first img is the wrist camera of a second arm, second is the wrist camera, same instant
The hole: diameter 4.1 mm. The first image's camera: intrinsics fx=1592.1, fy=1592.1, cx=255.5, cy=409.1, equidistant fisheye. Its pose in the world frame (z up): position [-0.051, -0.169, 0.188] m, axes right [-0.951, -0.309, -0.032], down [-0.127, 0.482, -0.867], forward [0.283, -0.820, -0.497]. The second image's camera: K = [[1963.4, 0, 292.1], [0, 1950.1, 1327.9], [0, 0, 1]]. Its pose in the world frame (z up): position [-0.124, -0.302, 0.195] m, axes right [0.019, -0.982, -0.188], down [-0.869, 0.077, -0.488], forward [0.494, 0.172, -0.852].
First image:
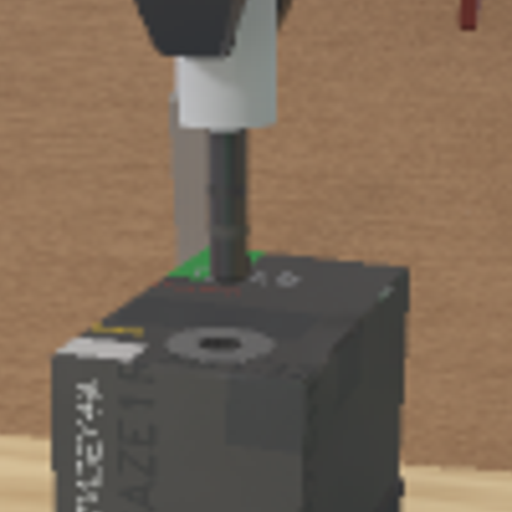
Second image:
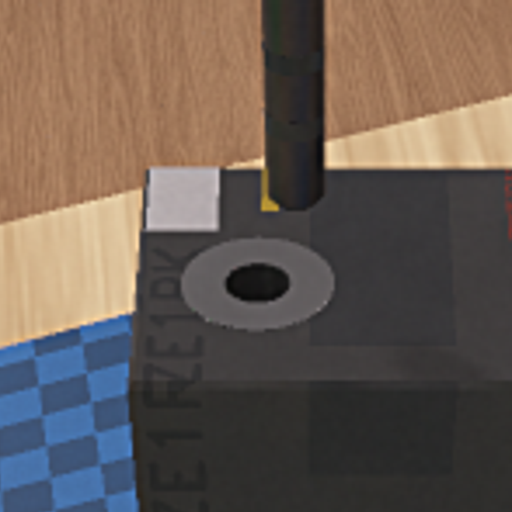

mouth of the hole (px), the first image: (219,344)
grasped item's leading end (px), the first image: (229,280)
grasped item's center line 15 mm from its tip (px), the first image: (227,109)
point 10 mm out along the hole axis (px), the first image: (221,231)
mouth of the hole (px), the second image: (257,283)
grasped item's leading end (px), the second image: (296,200)
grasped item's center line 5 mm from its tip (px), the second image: (295,110)
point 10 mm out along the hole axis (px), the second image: (253,114)
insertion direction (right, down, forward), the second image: [0.01, 0.50, 0.87]
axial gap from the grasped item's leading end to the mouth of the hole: 5.1 mm
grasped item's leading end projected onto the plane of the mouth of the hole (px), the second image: (296,283)
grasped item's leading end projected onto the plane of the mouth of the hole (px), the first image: (228,336)
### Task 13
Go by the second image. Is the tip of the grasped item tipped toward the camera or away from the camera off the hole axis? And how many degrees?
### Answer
toward, 2°
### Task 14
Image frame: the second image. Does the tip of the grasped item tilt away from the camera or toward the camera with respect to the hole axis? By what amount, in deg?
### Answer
toward, 2°
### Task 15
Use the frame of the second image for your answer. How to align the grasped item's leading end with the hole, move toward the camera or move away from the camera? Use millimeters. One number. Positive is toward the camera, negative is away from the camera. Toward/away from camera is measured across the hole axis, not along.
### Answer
-0.1
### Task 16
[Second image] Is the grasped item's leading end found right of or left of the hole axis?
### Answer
right
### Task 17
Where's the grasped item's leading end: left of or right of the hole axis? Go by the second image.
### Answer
right
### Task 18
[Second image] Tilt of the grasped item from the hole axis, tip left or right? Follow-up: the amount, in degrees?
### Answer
0°
